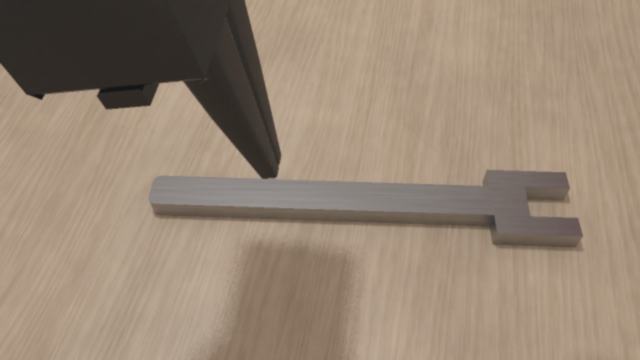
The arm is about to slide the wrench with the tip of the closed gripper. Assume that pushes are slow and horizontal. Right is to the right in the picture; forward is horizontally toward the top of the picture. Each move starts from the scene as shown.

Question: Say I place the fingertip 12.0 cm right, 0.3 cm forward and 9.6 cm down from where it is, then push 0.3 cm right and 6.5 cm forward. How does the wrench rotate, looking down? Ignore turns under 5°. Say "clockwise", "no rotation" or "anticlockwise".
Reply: anticlockwise

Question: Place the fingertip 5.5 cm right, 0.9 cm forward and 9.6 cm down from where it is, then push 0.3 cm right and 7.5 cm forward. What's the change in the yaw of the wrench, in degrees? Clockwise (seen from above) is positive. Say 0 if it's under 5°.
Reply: 20

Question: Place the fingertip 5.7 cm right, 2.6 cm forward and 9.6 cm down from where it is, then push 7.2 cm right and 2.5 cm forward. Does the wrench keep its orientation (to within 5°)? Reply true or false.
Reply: false

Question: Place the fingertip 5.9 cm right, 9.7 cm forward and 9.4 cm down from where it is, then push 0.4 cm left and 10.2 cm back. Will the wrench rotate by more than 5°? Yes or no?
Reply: Yes

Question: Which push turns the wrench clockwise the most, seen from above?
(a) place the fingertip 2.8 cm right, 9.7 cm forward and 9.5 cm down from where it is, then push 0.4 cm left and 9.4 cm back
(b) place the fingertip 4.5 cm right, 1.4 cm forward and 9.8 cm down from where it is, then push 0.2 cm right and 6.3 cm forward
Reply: (b)

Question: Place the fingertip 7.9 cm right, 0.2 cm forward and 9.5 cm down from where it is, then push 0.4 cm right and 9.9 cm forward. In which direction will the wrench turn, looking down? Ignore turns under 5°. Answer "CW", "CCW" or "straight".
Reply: CCW
